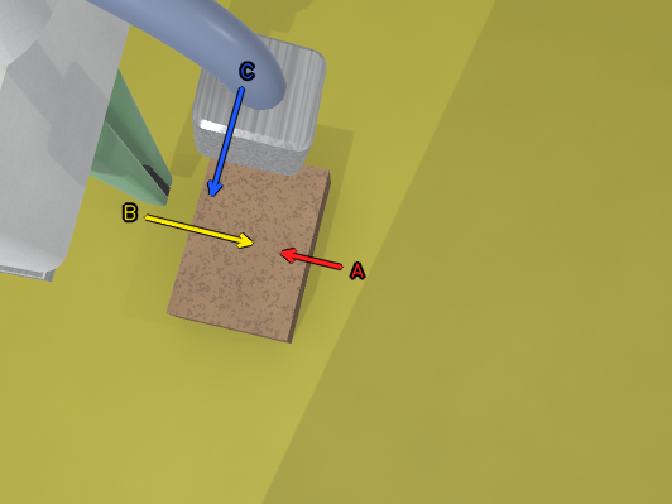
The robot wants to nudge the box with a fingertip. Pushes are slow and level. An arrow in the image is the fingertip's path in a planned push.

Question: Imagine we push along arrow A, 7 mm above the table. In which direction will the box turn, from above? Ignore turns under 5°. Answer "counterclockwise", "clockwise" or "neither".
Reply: neither
